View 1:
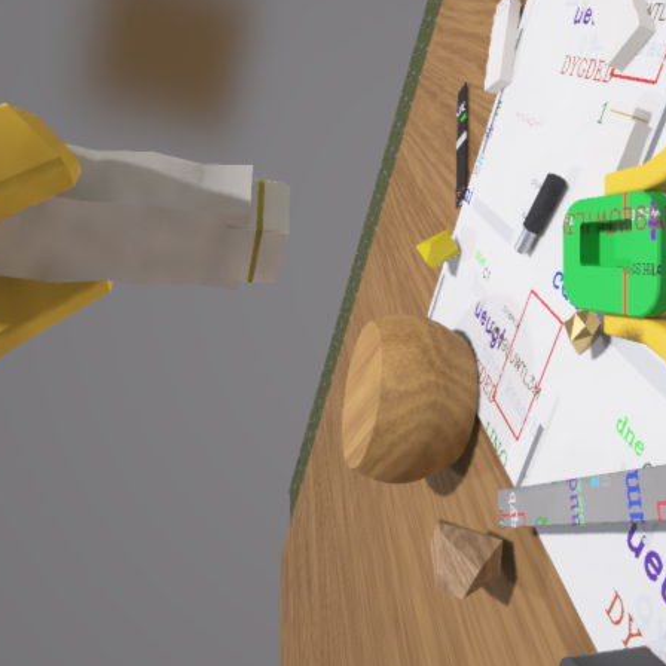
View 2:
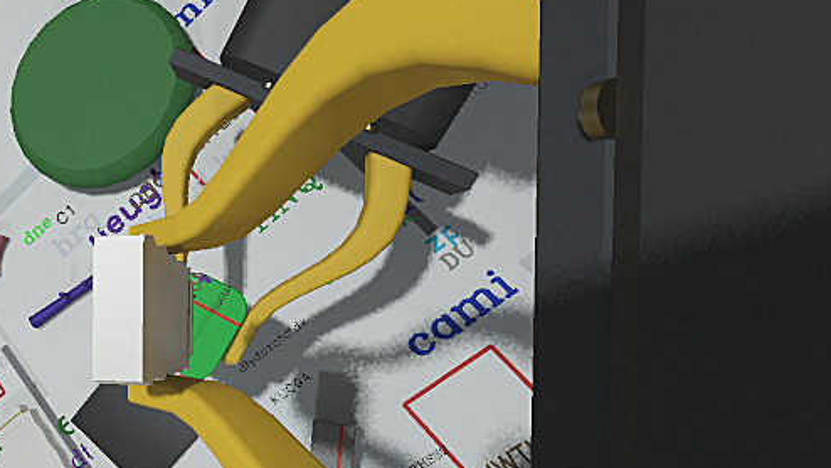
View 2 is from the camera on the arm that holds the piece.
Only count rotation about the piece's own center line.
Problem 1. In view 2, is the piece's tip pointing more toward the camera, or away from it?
away
